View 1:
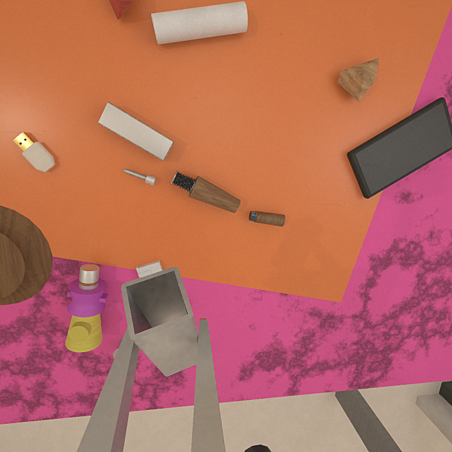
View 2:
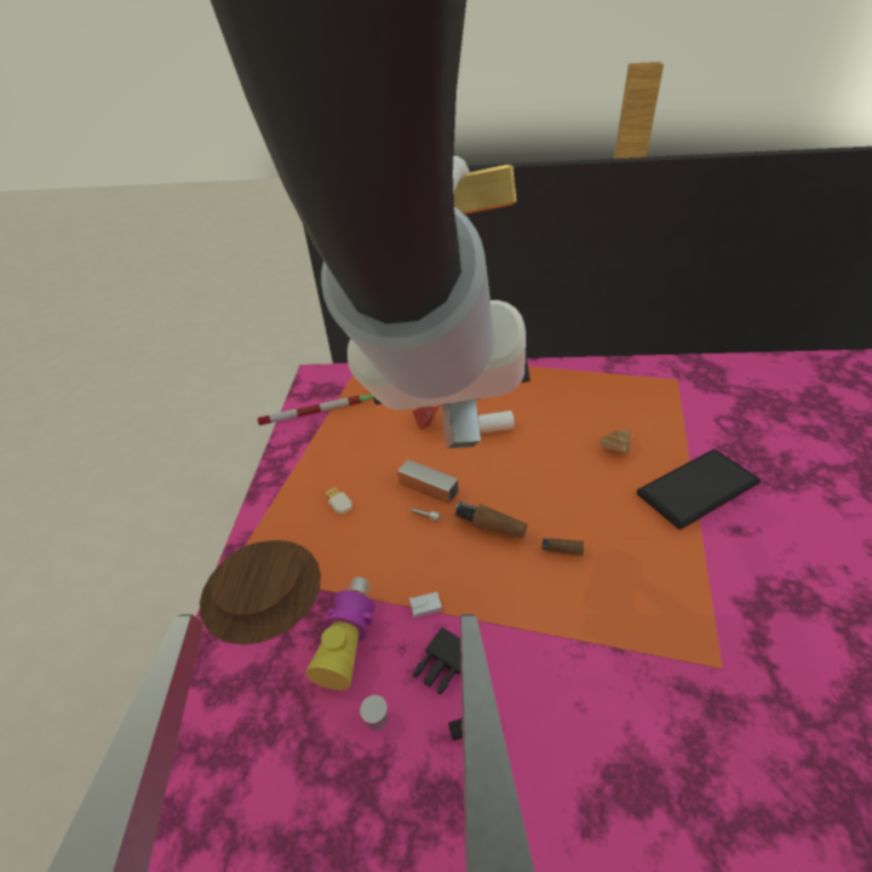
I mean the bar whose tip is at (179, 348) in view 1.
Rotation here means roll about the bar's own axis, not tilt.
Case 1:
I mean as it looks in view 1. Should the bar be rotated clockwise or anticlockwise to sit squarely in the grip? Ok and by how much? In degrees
Clockwise, 22 degrees
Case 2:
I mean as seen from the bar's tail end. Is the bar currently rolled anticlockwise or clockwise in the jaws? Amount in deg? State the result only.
Anticlockwise, 22 degrees
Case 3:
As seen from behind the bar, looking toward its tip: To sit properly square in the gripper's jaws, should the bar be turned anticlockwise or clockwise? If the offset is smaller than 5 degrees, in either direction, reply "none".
Clockwise
